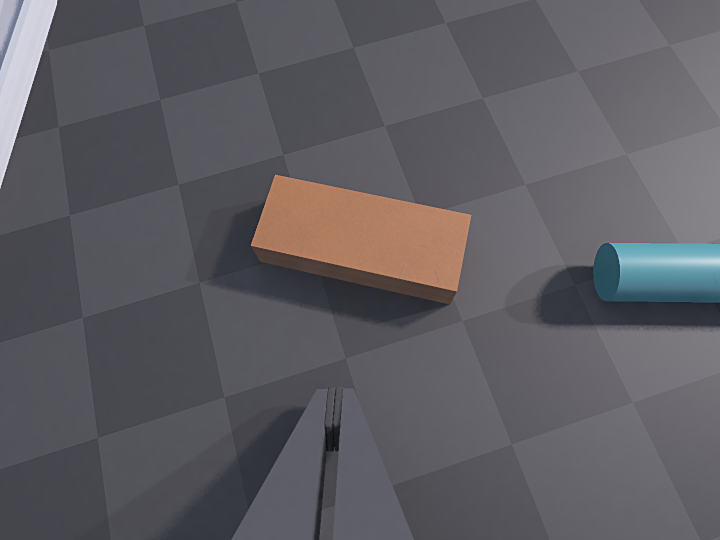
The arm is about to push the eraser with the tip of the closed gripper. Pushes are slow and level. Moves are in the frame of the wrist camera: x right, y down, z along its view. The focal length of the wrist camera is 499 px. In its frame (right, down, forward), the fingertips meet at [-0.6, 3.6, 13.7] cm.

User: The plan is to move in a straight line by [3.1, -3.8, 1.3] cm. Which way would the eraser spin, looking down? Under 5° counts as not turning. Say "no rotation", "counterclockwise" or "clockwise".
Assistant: counterclockwise
